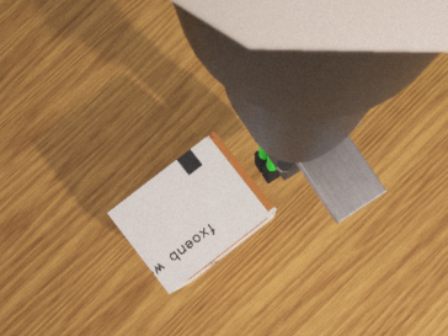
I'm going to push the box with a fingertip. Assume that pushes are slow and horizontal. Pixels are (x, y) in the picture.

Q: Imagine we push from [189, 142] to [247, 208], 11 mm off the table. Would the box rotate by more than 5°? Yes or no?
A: Yes
